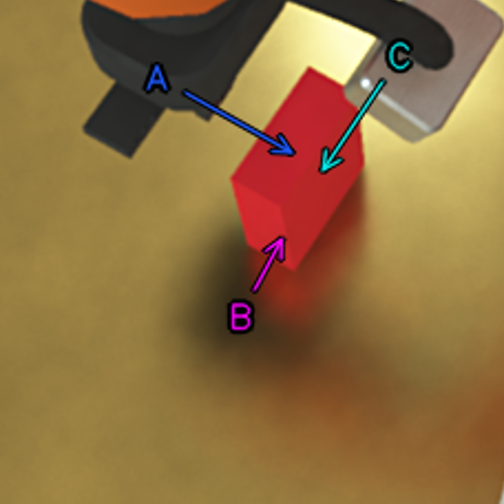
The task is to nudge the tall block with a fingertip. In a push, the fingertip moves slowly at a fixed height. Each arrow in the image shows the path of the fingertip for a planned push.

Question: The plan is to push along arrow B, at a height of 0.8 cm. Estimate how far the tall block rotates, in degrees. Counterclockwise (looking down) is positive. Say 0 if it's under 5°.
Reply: 0
